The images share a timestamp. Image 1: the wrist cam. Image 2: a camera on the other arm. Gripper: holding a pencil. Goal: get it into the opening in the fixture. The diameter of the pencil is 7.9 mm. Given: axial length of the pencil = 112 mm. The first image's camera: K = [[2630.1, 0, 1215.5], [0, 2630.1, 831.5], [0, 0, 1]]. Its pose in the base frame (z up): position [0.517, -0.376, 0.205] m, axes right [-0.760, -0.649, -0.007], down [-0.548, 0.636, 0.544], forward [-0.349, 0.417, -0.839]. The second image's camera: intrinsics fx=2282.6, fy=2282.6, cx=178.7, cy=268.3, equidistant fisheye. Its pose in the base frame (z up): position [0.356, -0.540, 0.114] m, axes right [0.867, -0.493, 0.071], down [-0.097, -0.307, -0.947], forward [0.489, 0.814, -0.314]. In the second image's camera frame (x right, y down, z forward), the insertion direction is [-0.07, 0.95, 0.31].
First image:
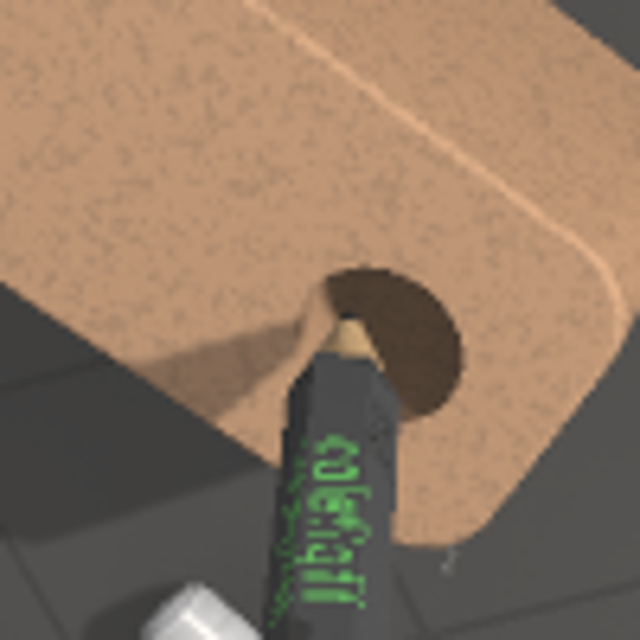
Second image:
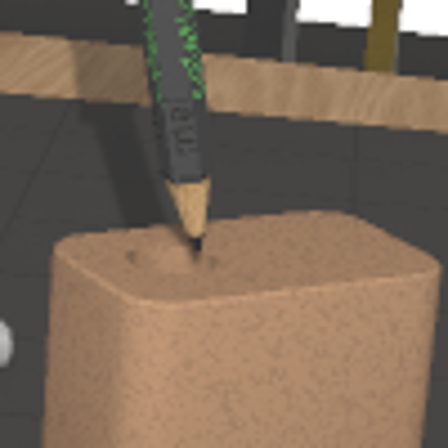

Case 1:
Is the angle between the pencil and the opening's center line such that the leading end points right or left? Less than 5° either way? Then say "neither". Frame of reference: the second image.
right
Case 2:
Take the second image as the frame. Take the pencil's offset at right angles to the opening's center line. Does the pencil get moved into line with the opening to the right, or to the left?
left
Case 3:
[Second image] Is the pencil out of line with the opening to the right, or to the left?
right
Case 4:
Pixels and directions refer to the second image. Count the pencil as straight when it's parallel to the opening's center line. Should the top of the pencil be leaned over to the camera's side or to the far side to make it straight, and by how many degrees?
To the far side, 10 degrees.
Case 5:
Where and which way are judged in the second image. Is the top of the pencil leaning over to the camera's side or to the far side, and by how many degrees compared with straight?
To the camera's side, 10 degrees.
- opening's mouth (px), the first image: [379, 346]
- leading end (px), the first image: [349, 313]
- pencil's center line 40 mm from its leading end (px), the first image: [328, 604]
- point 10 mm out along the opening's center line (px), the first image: [343, 398]
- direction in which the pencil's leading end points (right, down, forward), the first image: [-0.21, -0.63, 0.75]
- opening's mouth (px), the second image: [172, 259]
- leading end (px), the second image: [197, 251]
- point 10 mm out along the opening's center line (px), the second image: [177, 192]
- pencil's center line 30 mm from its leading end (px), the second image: [173, 60]
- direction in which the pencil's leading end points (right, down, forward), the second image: [0.12, 0.88, 0.46]
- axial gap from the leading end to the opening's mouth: 1.3 mm
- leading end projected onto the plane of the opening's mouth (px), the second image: [197, 260]
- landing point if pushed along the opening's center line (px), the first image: [354, 307]
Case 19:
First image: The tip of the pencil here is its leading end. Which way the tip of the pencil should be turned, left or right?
It should be turned to the right.
